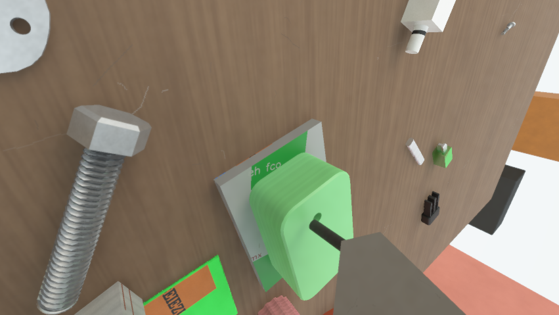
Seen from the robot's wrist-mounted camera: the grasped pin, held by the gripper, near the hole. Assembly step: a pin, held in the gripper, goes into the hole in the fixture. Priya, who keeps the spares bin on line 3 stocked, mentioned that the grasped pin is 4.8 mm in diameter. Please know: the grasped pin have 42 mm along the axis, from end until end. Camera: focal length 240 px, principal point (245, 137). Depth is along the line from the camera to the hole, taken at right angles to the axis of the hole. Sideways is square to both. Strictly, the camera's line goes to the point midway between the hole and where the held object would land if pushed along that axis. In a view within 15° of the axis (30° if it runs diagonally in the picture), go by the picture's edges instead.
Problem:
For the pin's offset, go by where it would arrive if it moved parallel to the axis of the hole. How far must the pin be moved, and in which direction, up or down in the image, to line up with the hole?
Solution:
3.4 mm up
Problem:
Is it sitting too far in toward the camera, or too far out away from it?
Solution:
Too far in toward the camera
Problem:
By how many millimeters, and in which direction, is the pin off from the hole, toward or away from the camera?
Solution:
6.1 mm toward the camera
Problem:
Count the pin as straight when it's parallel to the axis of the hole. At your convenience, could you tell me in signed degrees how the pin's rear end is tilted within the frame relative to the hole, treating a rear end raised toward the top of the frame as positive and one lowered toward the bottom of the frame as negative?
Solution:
+3°
